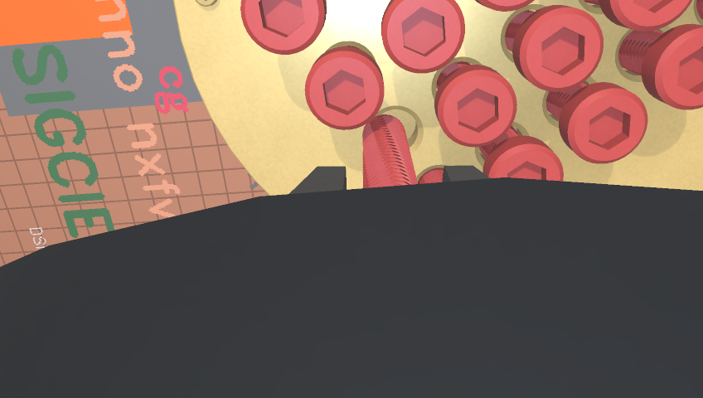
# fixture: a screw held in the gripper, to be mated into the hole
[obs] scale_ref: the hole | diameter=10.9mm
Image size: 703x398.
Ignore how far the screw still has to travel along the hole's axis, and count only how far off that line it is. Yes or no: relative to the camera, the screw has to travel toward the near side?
No

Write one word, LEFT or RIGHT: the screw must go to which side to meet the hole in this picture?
RIGHT
